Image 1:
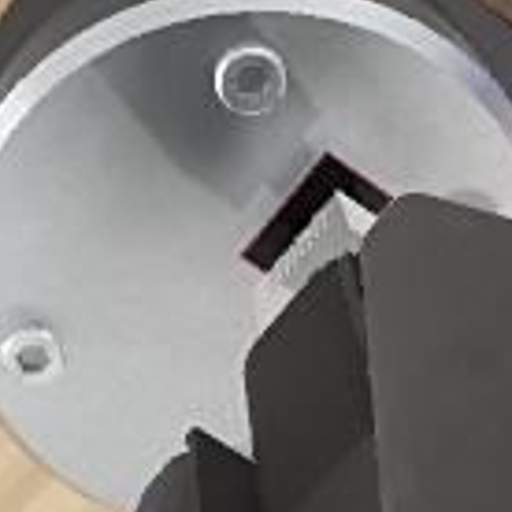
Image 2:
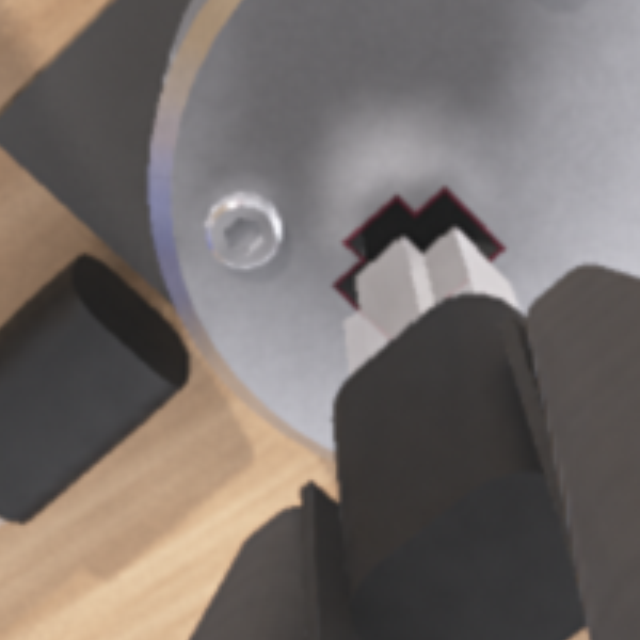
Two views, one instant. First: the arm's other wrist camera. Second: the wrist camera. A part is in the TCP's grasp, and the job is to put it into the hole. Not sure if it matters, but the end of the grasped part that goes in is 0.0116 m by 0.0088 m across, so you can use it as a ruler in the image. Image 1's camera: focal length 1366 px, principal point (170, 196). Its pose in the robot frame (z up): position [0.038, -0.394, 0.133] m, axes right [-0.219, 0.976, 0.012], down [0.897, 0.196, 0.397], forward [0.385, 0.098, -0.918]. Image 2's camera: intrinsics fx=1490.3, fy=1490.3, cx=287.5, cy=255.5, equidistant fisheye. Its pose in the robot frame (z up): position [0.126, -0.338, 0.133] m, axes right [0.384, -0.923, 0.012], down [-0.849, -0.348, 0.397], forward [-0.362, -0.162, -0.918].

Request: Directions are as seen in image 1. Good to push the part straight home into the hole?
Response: Yes. It's lined up and straight, so guide it straight in.
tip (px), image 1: (324, 260)
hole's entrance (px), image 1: (316, 227)
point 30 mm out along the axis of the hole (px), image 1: (362, 405)
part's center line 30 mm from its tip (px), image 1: (375, 459)
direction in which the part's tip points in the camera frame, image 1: [-0.01, -0.39, 0.92]
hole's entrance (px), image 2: (418, 266)
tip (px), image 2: (426, 301)
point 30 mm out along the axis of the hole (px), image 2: (461, 454)
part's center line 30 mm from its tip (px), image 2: (474, 512)
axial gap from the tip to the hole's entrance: 6.7 mm
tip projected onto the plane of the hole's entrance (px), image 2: (418, 266)
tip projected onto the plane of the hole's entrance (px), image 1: (316, 227)

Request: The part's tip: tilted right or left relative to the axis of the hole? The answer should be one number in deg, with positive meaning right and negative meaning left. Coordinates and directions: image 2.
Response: 0
